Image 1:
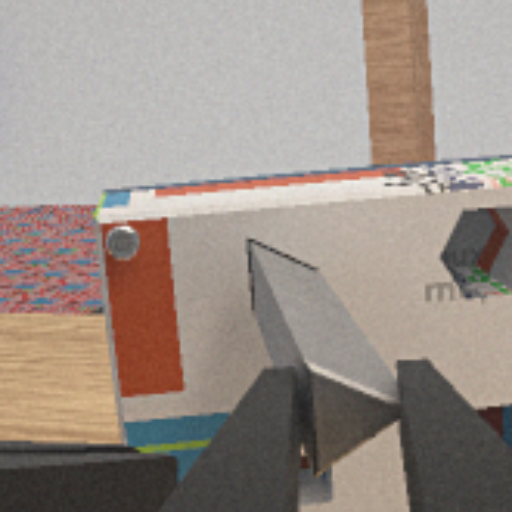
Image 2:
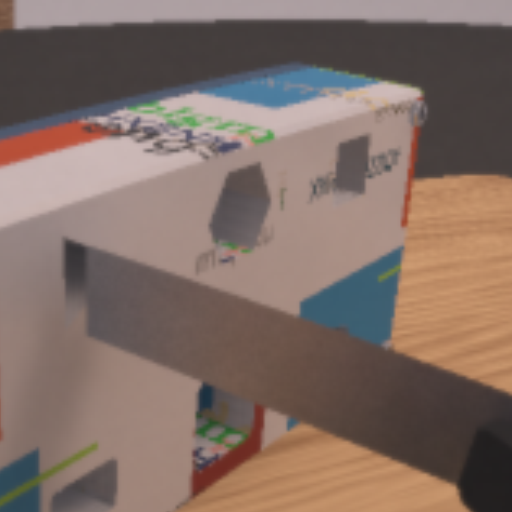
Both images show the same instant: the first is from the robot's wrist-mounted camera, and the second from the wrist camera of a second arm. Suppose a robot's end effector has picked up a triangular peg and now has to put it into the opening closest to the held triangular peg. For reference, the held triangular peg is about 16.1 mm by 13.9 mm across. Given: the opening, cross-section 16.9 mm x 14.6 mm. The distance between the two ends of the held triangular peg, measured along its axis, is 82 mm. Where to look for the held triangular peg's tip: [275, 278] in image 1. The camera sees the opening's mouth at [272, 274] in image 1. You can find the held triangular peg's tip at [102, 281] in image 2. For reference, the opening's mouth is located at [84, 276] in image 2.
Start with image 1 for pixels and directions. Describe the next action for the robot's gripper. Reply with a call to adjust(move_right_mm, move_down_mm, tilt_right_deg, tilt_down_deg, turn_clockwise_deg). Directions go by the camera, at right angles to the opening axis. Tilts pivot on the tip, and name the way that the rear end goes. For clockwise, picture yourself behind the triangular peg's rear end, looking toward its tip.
adjust(-0.2, 0.1, 0, 0, 0)
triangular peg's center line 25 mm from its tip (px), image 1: [290, 308]
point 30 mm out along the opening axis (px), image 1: [290, 309]
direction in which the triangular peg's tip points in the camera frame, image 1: [-0.17, -0.18, 0.97]
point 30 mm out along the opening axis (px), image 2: [231, 328]
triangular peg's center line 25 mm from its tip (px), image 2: [225, 326]
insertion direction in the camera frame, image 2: [-0.77, -0.34, 0.54]
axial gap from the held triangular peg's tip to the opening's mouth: 0.0038 m
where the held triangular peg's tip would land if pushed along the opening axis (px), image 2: [85, 276]
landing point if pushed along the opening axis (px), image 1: [273, 274]
